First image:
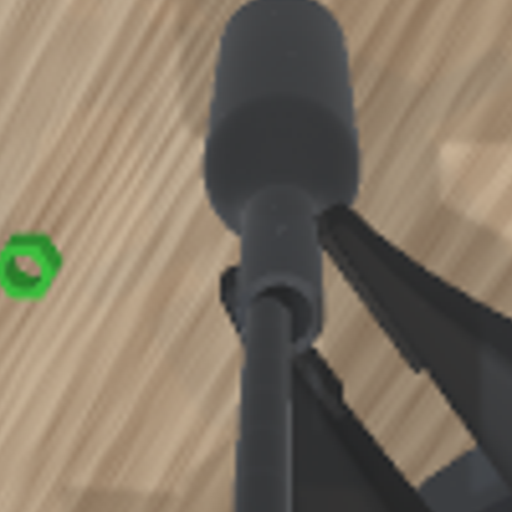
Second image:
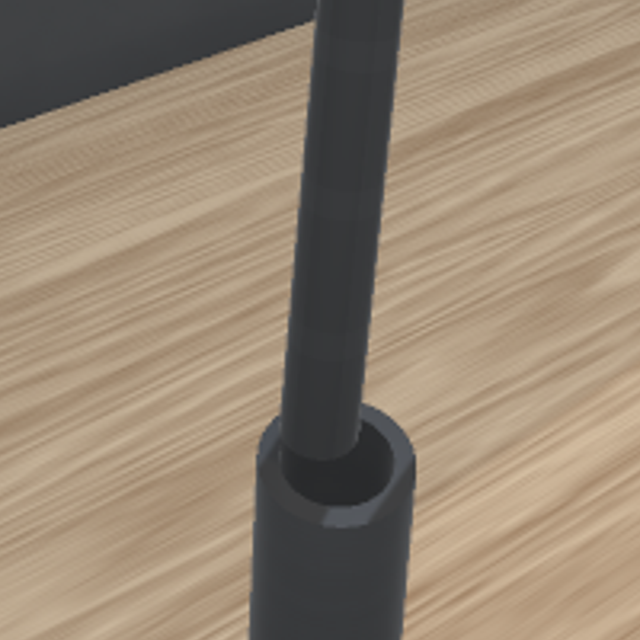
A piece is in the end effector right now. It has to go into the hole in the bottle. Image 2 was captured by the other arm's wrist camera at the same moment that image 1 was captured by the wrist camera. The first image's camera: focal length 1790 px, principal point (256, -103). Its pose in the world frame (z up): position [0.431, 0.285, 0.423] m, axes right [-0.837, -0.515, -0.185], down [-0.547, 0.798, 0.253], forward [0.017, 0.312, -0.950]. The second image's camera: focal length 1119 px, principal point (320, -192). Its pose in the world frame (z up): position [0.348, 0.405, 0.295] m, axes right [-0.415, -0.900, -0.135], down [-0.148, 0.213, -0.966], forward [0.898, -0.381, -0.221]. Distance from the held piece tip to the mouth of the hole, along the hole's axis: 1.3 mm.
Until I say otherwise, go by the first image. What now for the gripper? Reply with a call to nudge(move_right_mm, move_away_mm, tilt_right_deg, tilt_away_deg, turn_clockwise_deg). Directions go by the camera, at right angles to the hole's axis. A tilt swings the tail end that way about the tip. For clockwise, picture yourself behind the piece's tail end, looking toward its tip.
nudge(1.5, 0.0, 0, 4, 0)
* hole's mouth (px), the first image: (280, 315)
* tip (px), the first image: (267, 319)
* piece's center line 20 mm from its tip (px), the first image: (265, 386)
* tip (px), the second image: (318, 429)
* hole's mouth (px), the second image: (336, 457)
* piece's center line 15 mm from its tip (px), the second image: (339, 218)
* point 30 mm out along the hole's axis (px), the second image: (365, 26)
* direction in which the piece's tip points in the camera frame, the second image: [-0.09, 0.98, 0.19]
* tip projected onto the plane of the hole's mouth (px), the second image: (317, 446)
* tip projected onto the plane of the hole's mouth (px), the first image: (267, 314)
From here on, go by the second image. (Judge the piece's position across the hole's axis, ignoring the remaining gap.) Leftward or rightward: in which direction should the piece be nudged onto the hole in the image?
Rightward
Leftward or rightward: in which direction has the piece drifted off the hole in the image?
Leftward
